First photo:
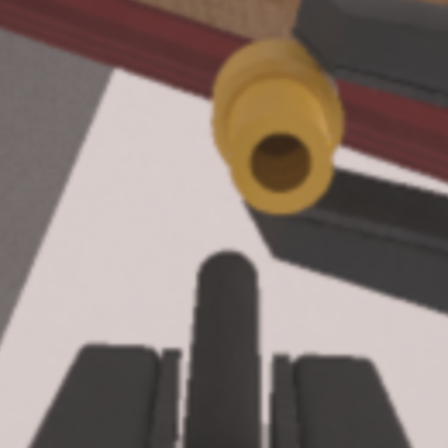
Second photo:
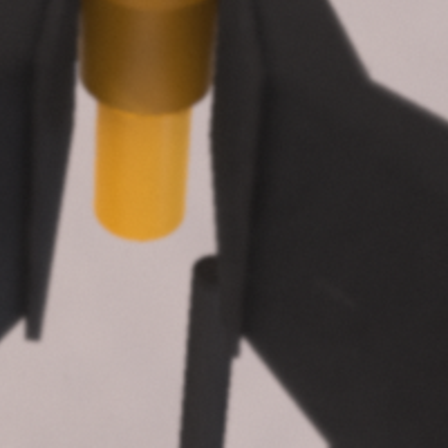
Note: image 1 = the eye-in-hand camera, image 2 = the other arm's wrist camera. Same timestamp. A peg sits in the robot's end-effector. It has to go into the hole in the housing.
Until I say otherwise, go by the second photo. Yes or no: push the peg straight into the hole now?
No. Shift the peg 7.0 mm left and 2.3 mm toward the camera. Then slide it straight in.
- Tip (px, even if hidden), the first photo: [227, 277]
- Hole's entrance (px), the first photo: [280, 162]
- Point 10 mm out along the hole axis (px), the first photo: [283, 197]
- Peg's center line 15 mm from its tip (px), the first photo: [225, 351]
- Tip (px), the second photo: [216, 269]
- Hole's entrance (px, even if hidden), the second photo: [139, 207]
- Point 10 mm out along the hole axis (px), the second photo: [134, 295]
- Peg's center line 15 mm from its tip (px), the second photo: [206, 390]
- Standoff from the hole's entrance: 8.3 mm
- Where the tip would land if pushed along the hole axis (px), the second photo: [222, 196]
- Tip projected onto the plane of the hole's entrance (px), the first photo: [228, 244]
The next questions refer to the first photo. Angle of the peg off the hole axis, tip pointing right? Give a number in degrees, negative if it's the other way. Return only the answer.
0.1
